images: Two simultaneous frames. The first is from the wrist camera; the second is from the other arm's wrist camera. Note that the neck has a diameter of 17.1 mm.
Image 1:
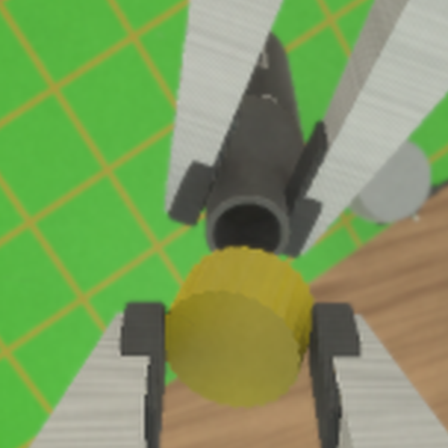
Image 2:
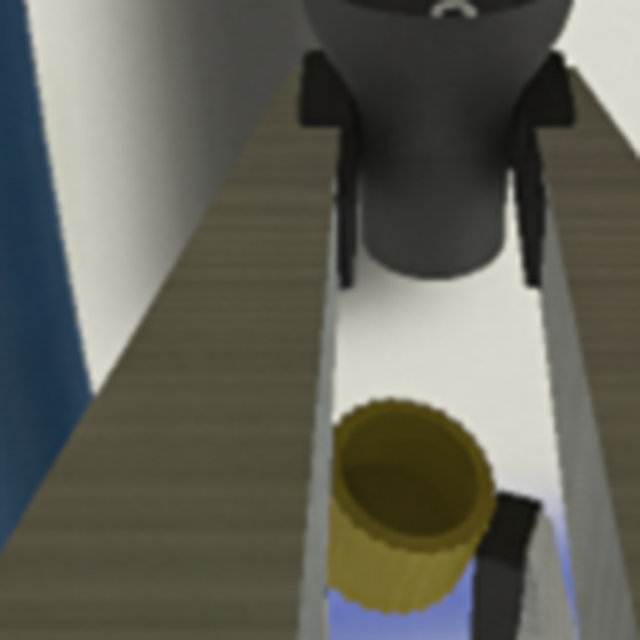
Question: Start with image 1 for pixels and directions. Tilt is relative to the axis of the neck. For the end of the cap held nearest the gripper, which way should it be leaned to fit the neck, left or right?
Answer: right

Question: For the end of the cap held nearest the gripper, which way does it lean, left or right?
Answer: left

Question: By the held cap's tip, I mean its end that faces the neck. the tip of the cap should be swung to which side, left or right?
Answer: left

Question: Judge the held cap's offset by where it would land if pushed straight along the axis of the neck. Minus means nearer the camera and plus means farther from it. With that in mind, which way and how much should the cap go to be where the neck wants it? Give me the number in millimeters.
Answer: +5.5 mm
